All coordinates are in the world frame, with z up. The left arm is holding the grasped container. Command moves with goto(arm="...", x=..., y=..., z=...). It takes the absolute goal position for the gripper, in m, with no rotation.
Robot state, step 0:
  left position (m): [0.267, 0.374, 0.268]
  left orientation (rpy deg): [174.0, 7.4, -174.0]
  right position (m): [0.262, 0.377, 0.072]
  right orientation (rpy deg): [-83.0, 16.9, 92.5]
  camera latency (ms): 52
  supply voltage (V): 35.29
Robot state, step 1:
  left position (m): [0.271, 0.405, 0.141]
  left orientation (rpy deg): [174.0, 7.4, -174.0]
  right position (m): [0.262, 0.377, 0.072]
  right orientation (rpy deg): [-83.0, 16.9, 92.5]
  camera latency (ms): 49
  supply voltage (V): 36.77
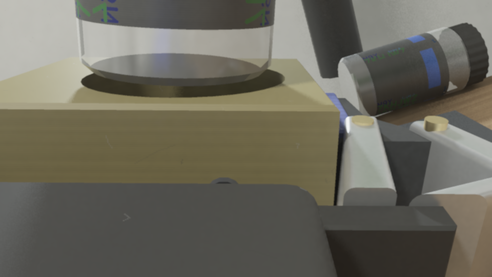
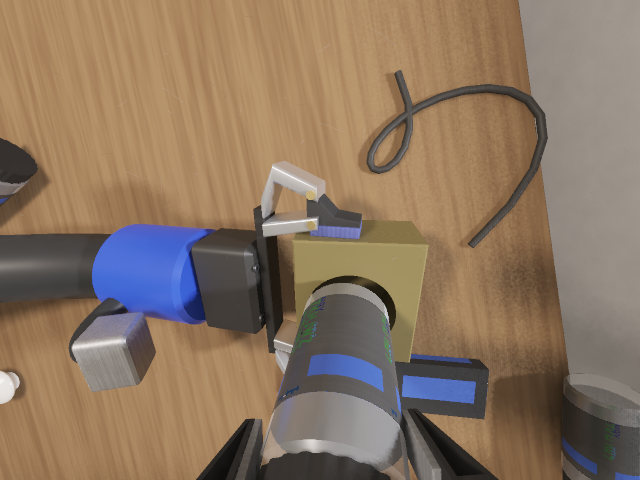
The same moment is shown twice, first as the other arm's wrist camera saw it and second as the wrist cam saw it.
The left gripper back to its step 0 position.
goto(arm="left", x=0.267, y=0.374, z=0.268)
